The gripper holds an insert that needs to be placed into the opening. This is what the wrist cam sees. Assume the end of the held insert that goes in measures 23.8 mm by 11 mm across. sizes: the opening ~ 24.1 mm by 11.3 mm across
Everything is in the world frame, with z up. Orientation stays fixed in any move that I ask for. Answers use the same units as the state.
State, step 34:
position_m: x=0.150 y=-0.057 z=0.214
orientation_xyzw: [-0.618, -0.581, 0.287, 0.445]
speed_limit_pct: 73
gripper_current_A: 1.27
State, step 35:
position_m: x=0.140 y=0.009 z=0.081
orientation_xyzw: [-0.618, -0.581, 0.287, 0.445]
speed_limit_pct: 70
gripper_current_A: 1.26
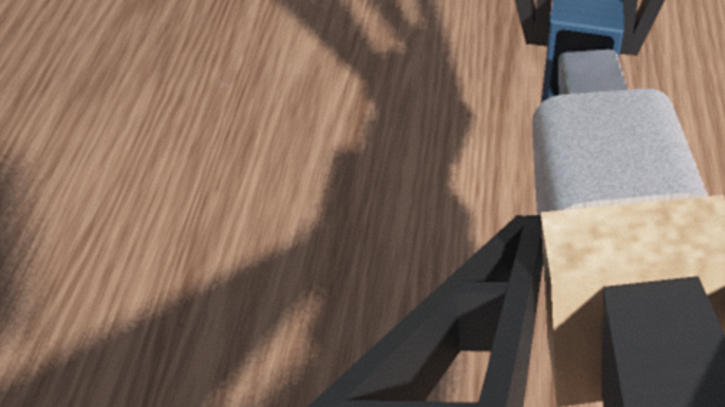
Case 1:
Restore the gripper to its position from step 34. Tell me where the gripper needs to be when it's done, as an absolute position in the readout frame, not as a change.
x=0.150 y=-0.057 z=0.214
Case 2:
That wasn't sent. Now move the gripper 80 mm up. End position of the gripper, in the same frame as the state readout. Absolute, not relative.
x=0.140 y=0.009 z=0.161
